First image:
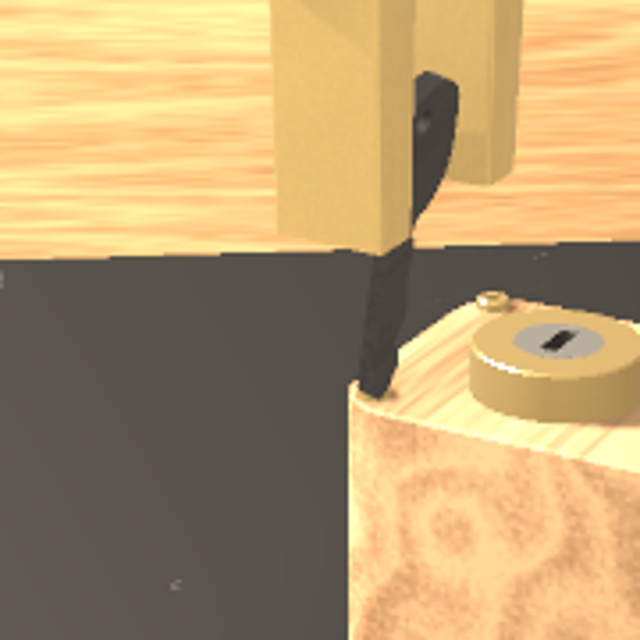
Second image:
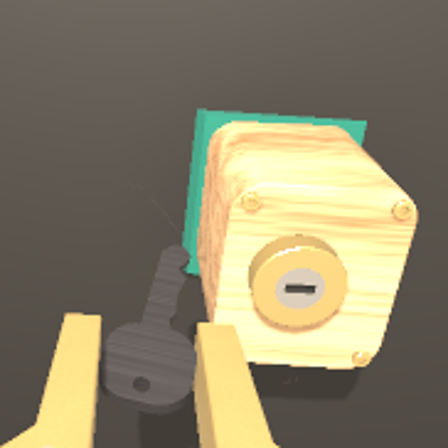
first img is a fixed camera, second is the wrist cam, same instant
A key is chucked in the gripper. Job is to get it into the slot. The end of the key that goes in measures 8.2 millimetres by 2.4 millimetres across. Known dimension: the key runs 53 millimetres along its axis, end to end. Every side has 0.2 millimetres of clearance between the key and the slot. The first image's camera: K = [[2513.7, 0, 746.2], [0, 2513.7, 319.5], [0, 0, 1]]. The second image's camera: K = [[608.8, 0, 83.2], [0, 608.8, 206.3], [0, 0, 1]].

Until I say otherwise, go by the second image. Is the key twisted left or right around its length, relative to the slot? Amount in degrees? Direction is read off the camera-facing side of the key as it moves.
0°
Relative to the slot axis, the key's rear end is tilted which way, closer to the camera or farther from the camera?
Farther
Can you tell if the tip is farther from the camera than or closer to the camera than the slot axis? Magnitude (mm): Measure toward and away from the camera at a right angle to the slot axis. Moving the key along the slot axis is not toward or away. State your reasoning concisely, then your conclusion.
The second image: tip at (178, 248), slot at (300, 288)
The first image: tip at (375, 392), slot at (558, 341)
Let g be the gap along the axis, d the offset away from the second image's camera, and s the offset to the right in the second image
s ≈ -29.5 mm
In the second image it looks -21.6 mm out along the axis: 0.59 g + 0.8 d + 0.11 s = -21.6
In the first image it looks -8.4 mm out along the axis: 0.92 g - 0.02 d + 0.38 s = -8.4
Solving: g = 2.5 mm, d = -24.8 mm
Answer: Closer, 24.8 mm
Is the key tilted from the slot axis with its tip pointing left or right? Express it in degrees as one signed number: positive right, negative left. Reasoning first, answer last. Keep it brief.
Tip at (178, 248)
50 mm back along its center line: (139, 395)
If it were straight, that would be at (193, 367)
The difference has a component of 63.7 px left
At about 4.59 px/mm, that's 63.7 / 4.59 = 13.9 mm
Its rear end leans asin(13.9 / 50) = 16° that way, so its tip points right
Answer: 16
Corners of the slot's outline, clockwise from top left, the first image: (538, 348), (561, 330), (578, 333), (555, 352)
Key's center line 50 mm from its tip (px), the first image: (414, 107)
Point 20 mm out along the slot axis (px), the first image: (563, 220)
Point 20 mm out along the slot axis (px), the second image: (318, 331)
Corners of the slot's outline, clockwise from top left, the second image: (285, 283), (316, 285), (314, 293), (284, 292)
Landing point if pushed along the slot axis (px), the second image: (178, 244)
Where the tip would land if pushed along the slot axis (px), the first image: (375, 409)
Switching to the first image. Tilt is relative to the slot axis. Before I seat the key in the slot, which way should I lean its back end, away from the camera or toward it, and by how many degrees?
Away from the camera, by 17 degrees.
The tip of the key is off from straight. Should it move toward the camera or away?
toward
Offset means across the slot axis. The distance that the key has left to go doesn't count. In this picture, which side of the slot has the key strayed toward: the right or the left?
It has strayed toward the left.
